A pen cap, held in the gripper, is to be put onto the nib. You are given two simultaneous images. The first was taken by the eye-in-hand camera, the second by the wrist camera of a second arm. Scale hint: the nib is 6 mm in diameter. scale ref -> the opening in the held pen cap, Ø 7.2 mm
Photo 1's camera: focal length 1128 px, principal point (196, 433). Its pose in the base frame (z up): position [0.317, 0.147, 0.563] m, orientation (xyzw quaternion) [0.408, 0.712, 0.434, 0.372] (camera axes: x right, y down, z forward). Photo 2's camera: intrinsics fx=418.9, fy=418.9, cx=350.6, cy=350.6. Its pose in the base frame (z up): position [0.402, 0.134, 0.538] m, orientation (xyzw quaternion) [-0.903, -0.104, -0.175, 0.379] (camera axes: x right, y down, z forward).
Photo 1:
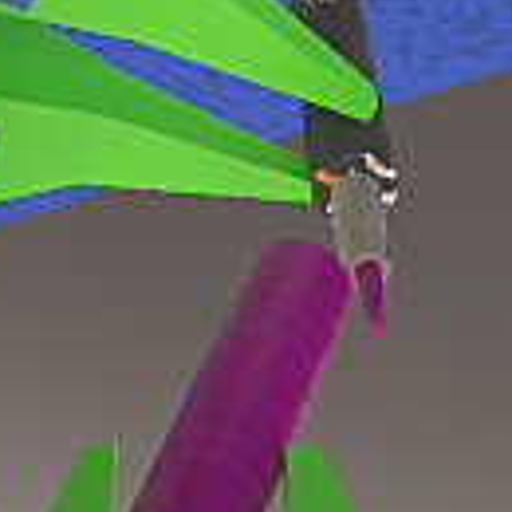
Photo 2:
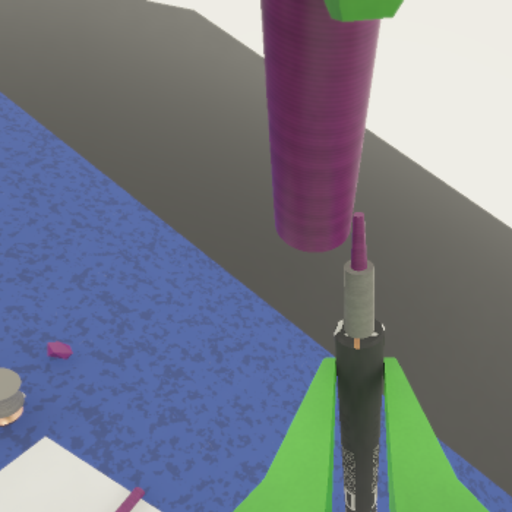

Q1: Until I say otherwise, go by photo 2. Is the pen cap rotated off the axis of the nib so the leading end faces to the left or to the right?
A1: left
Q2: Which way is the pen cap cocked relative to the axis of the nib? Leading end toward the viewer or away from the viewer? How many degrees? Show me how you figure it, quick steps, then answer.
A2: If it were straight, the pen cap would be seen about 63° from end-on
It's seen about 45° from end-on
Its tail end leans 63 - 45 = 18° toward the viewer, so its leading end points away from the viewer
=> 18° away
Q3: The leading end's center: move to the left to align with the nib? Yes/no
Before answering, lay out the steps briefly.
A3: Leading end at (313, 225), nib at (358, 214)
Gap along the axis ≈ 4.5 mm
Pushed straight on, it lands at (315, 255)
Its miss has a component of 44.4 px to the left
Scale that way ≈ 6.55 px/mm
Offset = 44.4 / 6.55 = 6.8 mm
=> no
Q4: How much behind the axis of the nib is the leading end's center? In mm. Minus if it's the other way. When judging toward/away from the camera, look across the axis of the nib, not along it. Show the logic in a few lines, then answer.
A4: Photo 2: leading end at (313, 225), nib at (358, 214)
Photo 1: leading end at (300, 280), nib at (377, 329)
Let g be the gap along the axis, d the offset away from photo 2's camera, and s the offset to the right in photo 2
s ≈ -6.8 mm
In photo 2 it looks -1.3 mm out along the axis: 0.9 g + 0.43 d + 0.02 s = -1.3
In photo 1 it looks -6.4 mm across the axis (right is positive): 0.84 d - 0.55 s = -6.4
Solving: g = 4.5 mm, d = -12.1 mm
=> -12.1
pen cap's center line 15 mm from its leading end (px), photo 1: (255, 384)
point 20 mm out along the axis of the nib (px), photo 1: (400, 472)
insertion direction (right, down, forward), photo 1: [0.00, -0.73, 0.68]
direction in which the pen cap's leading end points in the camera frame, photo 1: [0.32, -0.70, 0.64]
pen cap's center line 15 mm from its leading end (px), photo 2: (317, 118)
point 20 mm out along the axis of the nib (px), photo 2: (357, 68)
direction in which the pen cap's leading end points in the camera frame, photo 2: [-0.11, 0.48, 0.87]
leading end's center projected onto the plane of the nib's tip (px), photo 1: (297, 250)
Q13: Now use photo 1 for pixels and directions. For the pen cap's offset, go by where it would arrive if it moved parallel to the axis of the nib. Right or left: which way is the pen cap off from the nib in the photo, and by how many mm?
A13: Left, 6.9 mm
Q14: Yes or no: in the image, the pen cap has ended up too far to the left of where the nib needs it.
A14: Yes
